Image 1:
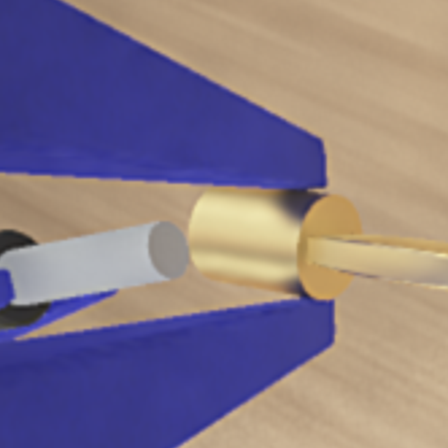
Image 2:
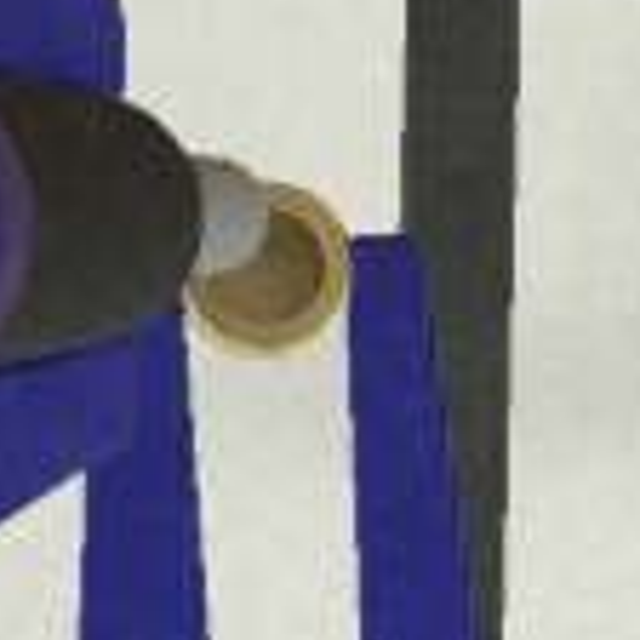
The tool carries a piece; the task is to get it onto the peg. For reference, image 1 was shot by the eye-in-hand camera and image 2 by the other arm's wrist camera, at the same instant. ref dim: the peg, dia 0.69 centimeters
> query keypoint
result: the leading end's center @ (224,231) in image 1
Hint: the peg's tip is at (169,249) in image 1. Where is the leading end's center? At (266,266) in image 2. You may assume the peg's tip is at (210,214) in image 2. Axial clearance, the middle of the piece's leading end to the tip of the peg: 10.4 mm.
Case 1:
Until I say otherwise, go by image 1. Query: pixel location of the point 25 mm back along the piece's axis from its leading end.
(419,261)
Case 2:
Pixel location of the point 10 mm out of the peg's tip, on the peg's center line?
(241,236)
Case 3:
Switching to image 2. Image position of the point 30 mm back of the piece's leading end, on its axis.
(255,296)
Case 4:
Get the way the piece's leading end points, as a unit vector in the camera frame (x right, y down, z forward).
[0.22, -0.10, -0.97]
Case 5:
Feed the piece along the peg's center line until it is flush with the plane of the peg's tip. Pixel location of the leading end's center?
(222,272)
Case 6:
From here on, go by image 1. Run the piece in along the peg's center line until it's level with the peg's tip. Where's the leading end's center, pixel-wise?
(147,245)
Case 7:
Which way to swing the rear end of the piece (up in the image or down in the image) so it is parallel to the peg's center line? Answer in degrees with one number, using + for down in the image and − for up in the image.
-15
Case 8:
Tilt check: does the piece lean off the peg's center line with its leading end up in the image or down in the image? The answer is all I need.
up
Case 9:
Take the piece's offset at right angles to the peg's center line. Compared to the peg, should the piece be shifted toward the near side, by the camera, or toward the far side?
Toward the far side, 3.4 mm.
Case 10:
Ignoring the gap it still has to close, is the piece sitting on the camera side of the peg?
Yes
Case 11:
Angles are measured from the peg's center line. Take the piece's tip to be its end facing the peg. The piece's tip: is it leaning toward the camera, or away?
away
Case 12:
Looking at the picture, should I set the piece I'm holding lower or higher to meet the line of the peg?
lower
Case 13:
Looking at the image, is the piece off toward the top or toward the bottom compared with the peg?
It's off toward the top of the image.
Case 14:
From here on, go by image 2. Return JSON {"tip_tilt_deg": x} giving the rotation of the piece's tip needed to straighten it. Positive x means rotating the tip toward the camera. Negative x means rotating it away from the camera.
{"tip_tilt_deg": -16}
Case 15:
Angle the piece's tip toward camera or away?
away
